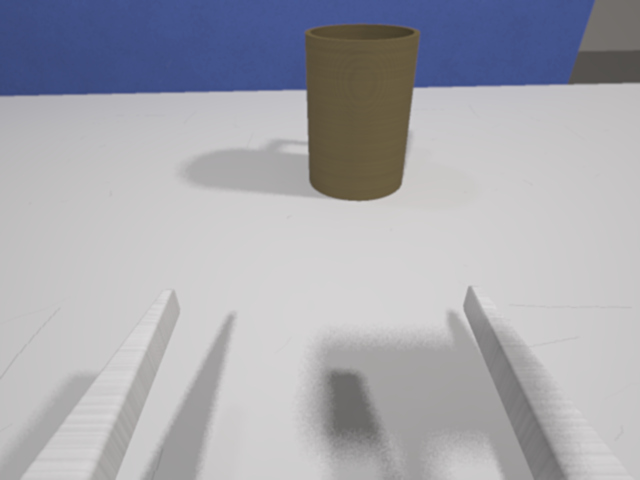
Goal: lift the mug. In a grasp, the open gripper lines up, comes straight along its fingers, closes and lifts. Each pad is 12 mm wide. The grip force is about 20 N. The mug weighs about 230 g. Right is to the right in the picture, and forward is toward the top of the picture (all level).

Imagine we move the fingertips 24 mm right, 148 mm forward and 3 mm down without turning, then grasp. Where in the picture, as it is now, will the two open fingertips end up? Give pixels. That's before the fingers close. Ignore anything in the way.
[281, 144] and [434, 142]

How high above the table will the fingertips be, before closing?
43 mm

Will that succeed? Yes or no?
No
